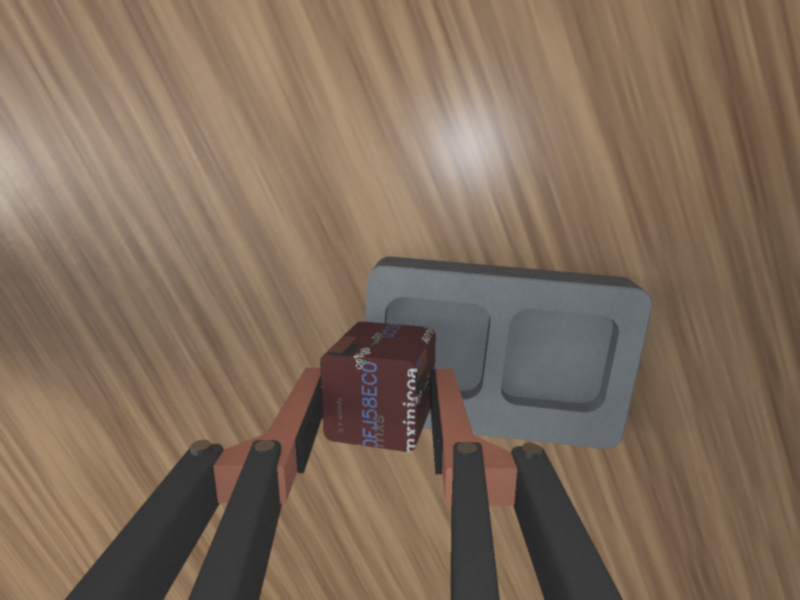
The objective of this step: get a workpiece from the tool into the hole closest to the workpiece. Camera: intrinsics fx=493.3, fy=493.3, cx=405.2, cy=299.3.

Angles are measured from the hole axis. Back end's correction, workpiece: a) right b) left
a
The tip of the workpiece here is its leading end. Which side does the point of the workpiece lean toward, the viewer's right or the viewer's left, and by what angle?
The viewer's right, 8°
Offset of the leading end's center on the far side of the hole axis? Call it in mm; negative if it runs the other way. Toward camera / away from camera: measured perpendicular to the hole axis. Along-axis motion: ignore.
6.4
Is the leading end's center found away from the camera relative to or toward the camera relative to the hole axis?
away
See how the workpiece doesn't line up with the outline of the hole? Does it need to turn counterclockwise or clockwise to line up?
clockwise
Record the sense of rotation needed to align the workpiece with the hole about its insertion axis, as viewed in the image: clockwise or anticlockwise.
clockwise
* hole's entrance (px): (434, 349)
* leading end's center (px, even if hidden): (394, 362)
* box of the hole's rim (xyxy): [380, 295, 492, 401]
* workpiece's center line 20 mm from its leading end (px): (378, 386)
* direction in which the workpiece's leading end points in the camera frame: [0.23, -0.27, 0.93]
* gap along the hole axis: 4.3 mm
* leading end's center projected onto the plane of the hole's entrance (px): (395, 358)
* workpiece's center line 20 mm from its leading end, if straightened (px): (387, 387)
